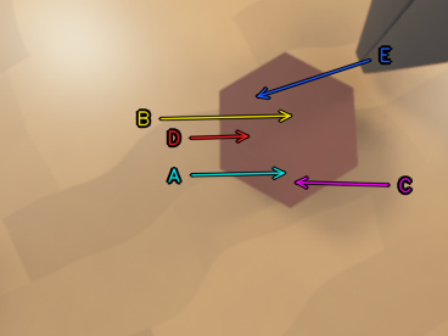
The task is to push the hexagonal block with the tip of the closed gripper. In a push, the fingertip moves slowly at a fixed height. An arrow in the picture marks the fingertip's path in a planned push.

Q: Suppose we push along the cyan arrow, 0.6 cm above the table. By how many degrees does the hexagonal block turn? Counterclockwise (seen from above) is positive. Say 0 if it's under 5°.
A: 29
